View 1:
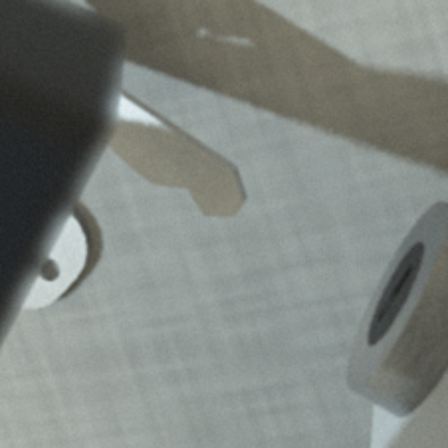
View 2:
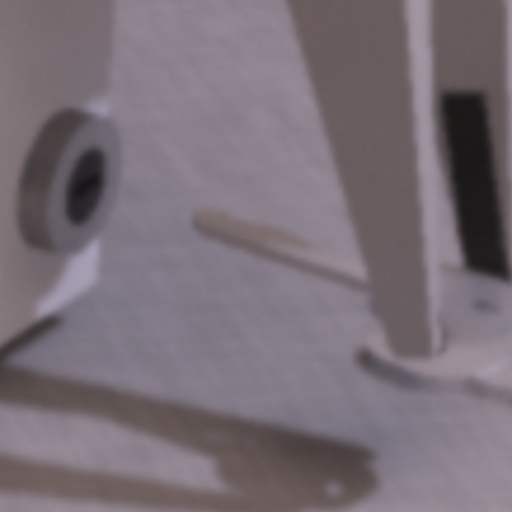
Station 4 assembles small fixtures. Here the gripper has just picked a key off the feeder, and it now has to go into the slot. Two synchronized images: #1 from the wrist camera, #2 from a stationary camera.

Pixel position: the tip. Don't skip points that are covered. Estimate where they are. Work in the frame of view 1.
(241, 206)
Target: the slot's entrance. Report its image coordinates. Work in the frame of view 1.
(395, 293)
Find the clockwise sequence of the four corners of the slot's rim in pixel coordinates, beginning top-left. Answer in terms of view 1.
(412, 262), (411, 271), (378, 324), (379, 314)
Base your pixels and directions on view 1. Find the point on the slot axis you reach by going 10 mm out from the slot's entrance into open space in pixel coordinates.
(315, 249)
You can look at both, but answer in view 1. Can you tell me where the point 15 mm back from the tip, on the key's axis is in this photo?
(135, 134)
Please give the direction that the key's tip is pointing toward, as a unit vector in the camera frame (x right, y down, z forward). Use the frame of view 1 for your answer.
[0.82, 0.54, -0.18]
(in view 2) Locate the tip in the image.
(196, 217)
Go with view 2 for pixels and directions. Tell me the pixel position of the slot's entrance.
(85, 186)
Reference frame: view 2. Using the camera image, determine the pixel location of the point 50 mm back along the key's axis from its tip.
(489, 318)
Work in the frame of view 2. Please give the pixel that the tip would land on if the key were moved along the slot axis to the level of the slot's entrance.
(85, 187)
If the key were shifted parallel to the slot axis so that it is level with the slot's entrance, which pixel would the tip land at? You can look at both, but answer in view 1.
(395, 292)
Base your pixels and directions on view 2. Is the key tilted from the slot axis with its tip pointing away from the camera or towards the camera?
away
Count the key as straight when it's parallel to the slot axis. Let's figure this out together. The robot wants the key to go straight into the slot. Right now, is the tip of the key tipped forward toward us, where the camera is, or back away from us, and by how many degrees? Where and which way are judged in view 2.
Back away from us, 4 degrees.
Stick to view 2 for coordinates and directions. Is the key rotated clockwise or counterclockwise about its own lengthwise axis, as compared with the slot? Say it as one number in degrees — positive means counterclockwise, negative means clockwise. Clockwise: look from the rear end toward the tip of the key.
0
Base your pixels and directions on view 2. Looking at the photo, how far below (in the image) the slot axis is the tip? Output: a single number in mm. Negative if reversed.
0.2
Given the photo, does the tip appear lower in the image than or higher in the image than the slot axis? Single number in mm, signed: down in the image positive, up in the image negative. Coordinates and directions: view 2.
0.2
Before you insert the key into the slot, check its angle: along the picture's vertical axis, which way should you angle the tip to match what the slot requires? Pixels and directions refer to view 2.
Down
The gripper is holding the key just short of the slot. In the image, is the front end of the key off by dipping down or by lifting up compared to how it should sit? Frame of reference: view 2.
up
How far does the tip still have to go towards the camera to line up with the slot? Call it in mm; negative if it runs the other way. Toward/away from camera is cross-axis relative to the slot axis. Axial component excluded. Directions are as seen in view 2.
0.1
